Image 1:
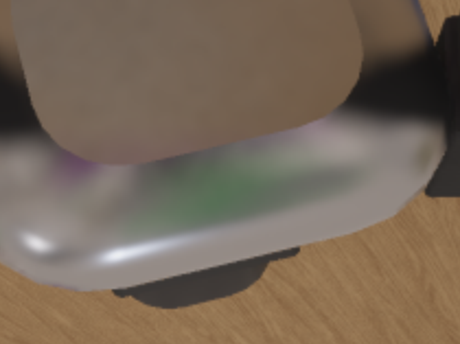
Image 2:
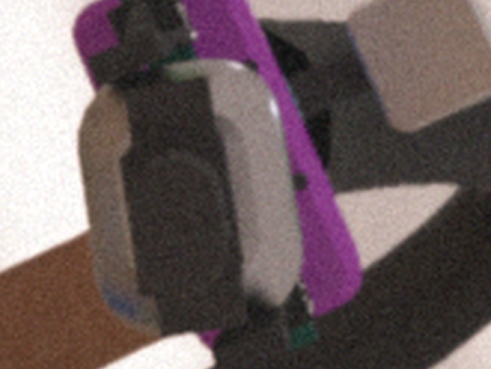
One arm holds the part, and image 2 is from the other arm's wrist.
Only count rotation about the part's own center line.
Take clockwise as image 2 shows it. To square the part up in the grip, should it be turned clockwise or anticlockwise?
anticlockwise

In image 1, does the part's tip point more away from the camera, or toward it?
away

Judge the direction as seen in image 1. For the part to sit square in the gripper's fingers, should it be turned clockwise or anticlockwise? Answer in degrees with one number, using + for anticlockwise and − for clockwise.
-14

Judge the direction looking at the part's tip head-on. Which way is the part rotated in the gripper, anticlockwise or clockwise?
clockwise

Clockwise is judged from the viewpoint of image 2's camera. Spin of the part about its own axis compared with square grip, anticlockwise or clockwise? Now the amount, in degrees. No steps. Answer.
14° clockwise
